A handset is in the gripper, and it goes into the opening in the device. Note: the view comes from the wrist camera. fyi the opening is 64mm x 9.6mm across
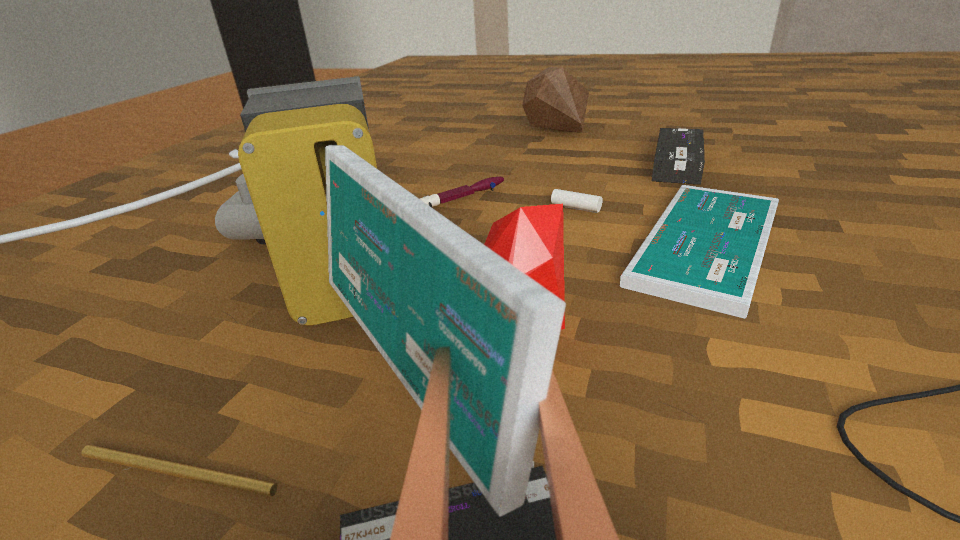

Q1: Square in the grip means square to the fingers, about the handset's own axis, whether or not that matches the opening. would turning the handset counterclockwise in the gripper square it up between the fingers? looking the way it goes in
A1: yes

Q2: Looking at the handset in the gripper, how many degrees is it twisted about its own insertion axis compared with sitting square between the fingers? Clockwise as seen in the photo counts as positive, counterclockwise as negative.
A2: 11°

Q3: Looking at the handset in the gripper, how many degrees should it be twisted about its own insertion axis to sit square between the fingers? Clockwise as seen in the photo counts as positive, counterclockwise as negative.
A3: -11°

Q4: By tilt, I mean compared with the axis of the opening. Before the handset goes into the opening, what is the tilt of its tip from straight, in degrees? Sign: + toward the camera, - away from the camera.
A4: -2°

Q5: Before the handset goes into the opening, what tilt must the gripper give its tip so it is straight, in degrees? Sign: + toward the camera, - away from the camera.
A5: +2°

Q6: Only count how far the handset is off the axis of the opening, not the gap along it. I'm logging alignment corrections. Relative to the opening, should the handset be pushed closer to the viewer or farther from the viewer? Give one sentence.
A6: It should be pushed farther from the viewer.

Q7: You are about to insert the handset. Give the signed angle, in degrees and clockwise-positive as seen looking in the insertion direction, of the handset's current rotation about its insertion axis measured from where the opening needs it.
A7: +11°

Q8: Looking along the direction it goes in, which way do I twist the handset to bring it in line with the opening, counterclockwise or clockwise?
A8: Twist it 11° counterclockwise.

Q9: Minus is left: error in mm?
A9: -2 mm

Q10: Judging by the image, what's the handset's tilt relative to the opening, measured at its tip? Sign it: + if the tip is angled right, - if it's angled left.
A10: -17°

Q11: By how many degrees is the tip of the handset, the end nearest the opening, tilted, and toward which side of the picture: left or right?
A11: 17° to the left
